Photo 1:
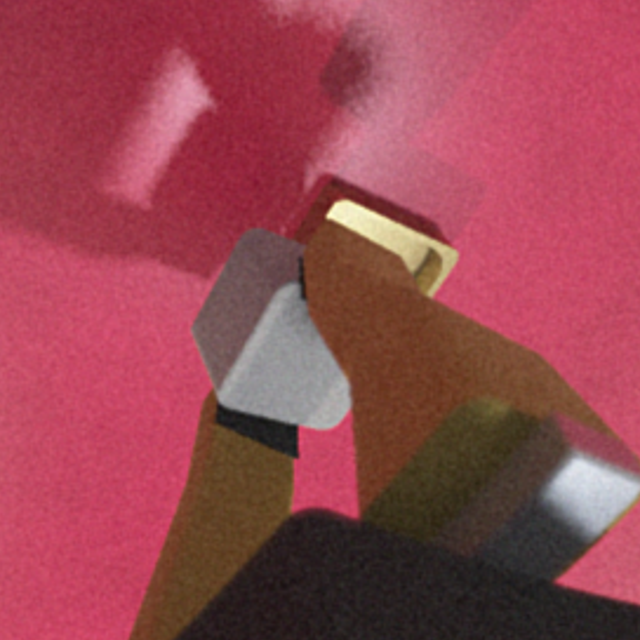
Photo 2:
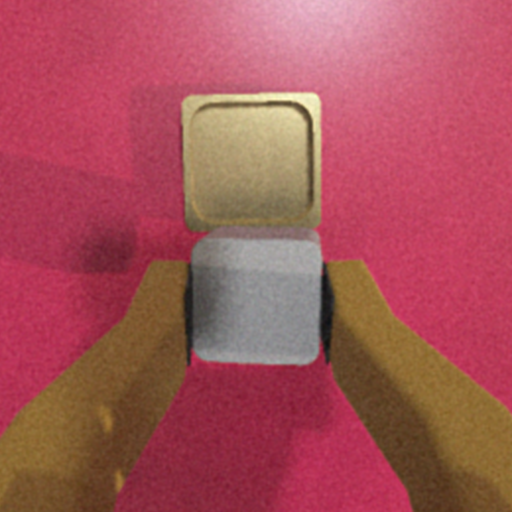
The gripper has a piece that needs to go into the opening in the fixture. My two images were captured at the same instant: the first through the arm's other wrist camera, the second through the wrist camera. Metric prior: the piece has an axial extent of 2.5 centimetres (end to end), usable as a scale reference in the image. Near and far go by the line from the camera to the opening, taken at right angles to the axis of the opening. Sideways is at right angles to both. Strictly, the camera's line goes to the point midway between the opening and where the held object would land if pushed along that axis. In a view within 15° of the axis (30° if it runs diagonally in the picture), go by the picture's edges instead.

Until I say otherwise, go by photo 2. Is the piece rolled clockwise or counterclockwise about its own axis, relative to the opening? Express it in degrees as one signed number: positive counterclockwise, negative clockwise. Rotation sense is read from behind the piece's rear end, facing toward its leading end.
-1.2
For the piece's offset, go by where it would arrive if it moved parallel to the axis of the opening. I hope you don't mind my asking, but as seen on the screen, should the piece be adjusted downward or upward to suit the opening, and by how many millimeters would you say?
Upward, 30.3 mm
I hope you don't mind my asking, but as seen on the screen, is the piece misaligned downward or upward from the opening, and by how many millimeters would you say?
Downward, 30.3 mm
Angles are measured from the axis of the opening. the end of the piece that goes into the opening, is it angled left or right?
right
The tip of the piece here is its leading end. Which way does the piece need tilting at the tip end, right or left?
Left
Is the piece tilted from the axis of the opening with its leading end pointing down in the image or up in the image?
down
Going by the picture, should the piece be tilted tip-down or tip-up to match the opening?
tip-up
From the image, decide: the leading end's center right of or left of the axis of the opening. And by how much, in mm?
right, 2.9 mm
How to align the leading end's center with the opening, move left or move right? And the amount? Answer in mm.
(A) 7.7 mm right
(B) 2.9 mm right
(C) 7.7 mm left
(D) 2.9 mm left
D
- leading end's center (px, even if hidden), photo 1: (272, 301)
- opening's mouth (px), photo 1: (362, 289)
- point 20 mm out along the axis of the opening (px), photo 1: (386, 333)
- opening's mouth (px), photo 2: (252, 163)
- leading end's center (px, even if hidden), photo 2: (264, 281)
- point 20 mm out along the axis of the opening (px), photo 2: (253, 170)
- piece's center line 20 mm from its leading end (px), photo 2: (257, 298)
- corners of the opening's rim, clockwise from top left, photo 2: (189, 102), (313, 100), (314, 222), (192, 224)
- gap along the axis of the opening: 19.7 mm
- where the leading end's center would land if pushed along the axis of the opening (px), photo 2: (261, 262)
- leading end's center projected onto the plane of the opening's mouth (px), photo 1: (258, 257)
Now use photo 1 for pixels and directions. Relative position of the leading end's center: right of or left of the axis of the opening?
left
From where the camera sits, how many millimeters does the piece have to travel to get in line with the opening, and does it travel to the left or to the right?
21.1 mm, to the right
